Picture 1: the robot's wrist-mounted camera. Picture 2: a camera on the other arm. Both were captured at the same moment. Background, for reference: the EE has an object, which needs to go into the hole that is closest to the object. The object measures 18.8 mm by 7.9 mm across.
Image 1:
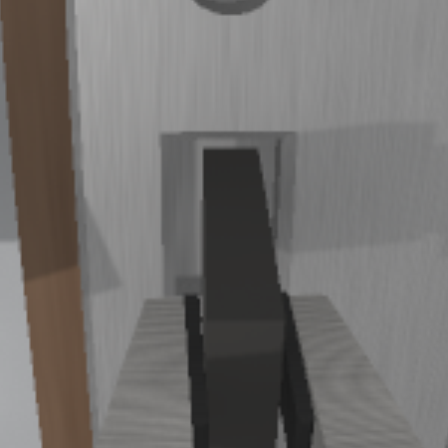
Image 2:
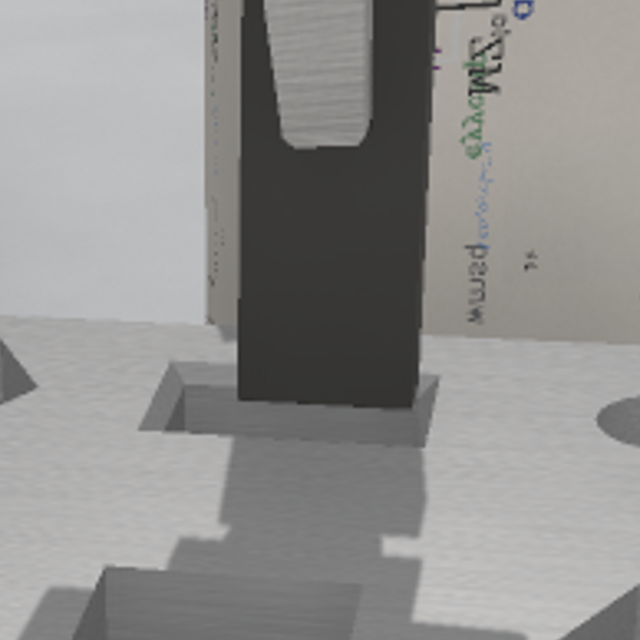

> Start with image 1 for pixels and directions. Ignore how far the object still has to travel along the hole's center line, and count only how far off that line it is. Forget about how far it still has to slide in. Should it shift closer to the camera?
No

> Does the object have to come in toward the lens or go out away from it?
out

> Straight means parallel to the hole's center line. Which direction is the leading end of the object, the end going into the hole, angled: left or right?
right

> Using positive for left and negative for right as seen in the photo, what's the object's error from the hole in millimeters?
-1 mm

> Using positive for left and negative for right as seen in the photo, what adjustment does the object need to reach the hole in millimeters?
+1 mm
